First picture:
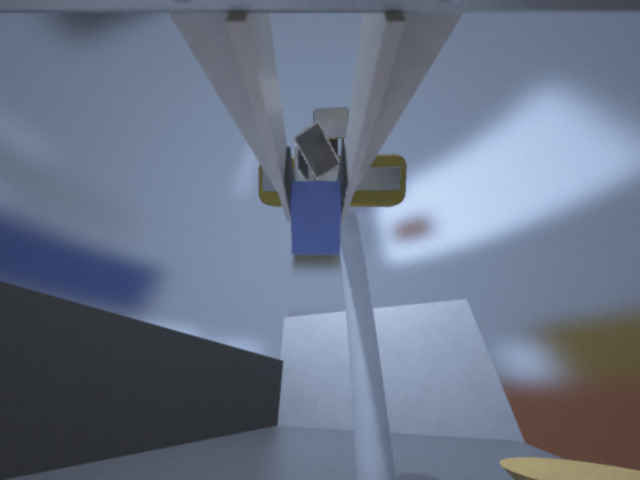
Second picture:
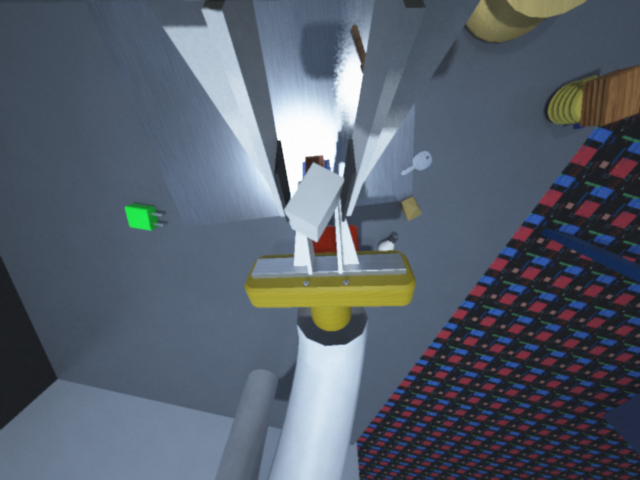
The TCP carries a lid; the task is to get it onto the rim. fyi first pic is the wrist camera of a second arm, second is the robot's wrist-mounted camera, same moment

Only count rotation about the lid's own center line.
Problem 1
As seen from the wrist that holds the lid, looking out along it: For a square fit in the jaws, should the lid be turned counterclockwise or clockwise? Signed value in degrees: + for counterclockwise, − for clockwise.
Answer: 29
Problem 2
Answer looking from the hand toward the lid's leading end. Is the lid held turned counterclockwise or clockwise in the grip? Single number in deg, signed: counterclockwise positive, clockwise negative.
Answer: -29
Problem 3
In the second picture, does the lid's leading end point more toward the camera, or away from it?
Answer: Away
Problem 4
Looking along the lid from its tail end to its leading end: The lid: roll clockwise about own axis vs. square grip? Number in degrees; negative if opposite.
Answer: 29
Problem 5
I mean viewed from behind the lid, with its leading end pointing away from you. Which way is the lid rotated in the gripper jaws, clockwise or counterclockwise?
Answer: Clockwise
